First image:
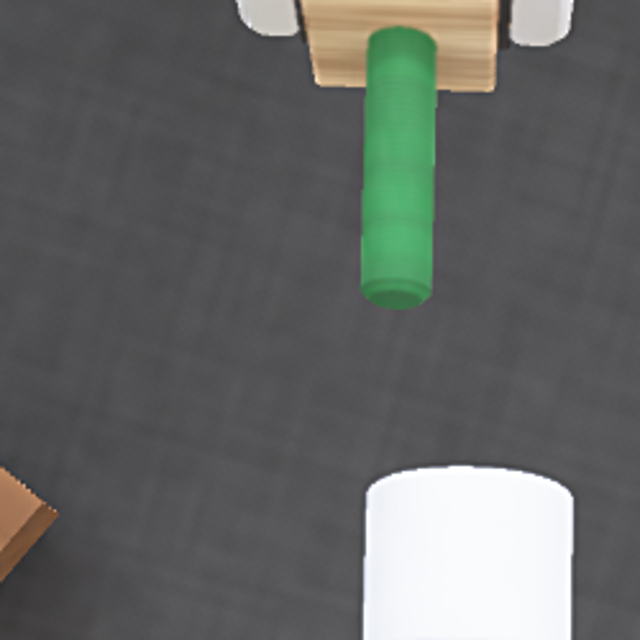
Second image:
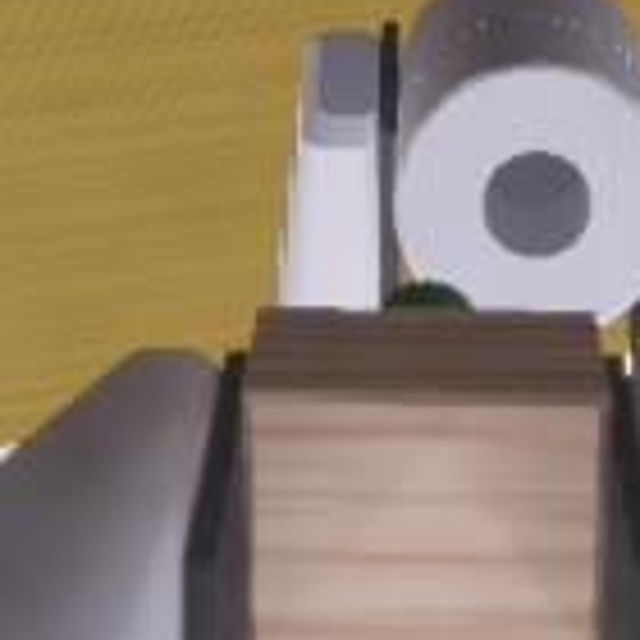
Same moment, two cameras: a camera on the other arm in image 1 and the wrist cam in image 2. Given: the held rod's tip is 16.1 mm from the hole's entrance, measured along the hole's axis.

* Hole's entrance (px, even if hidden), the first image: (470, 494)
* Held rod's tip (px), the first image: (395, 299)
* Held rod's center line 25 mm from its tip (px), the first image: (402, 24)
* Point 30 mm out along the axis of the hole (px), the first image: (476, 163)
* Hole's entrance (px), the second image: (537, 205)
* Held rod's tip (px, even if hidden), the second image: (427, 327)
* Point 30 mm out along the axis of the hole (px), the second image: (555, 351)
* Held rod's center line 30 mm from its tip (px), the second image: (425, 512)
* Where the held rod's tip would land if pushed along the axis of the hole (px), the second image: (428, 251)
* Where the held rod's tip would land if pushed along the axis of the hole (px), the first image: (390, 482)
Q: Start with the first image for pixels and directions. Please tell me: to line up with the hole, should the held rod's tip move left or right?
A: Right
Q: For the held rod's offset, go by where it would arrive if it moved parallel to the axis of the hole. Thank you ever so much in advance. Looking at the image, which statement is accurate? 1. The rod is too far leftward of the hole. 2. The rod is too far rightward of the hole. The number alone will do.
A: 1
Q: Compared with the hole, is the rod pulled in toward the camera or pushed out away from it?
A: Pulled in
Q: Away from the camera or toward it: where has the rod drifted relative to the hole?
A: Toward it
